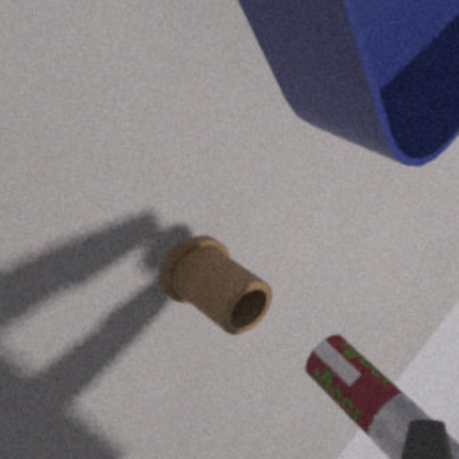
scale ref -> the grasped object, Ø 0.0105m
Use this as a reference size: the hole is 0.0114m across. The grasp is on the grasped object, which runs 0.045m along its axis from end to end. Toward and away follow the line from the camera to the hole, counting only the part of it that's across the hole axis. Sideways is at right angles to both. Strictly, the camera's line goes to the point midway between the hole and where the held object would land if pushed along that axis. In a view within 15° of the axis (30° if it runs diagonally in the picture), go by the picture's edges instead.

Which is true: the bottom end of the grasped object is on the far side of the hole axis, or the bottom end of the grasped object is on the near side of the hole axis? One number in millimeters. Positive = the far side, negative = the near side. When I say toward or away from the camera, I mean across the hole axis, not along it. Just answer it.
-10.1

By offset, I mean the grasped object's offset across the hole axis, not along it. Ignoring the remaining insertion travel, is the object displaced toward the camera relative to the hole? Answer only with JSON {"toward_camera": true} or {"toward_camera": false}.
{"toward_camera": true}

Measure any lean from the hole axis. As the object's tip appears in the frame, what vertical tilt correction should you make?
Tip tilted down

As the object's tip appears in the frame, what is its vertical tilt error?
Tip tilted up

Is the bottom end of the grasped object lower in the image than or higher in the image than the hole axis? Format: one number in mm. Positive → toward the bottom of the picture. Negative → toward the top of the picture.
-1.7

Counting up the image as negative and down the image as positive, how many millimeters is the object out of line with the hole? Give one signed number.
-1.7 mm
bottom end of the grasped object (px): [323, 353]
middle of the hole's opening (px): [249, 308]
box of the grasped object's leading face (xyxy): [304, 334, 341, 372]
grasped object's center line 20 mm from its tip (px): [387, 415]
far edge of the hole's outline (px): [259, 316]
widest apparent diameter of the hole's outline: 46 px
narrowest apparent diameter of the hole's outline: 26 px
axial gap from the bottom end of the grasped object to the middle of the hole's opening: 31.7 mm
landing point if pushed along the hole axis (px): [233, 288]
